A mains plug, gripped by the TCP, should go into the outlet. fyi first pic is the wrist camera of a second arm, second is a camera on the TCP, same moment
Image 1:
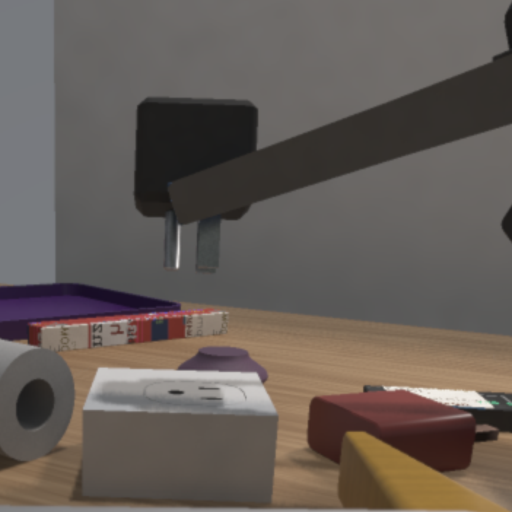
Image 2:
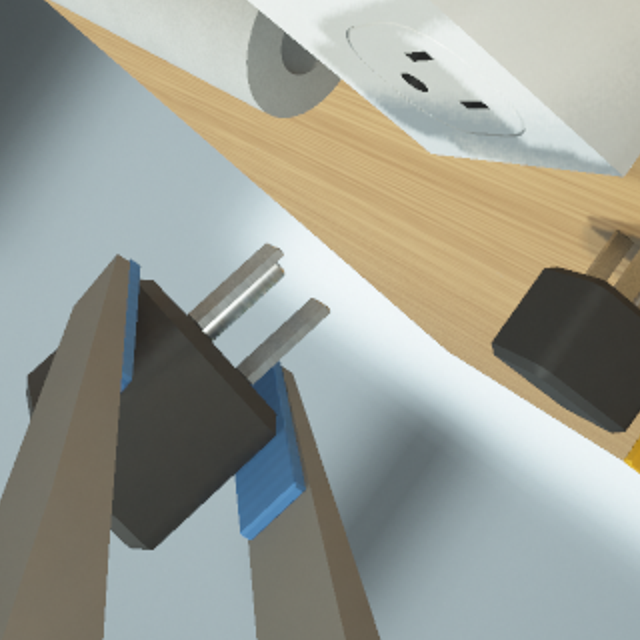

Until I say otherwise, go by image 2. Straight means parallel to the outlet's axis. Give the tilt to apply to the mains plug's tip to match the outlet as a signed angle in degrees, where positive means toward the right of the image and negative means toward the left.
-12.1°
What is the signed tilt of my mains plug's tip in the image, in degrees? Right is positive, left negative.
12.1°
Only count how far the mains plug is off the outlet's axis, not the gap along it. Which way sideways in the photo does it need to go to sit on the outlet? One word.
right
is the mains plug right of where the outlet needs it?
no
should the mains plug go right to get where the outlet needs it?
yes
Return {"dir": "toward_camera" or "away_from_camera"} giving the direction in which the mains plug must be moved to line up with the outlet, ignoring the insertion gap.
{"dir": "toward_camera"}
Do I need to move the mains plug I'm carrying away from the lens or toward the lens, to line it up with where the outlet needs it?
I need to move it toward the lens.
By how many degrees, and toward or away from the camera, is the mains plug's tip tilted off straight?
5.4 degrees, away from the camera.
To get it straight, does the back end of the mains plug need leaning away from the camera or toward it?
Away from the camera
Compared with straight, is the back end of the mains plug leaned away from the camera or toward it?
Toward the camera
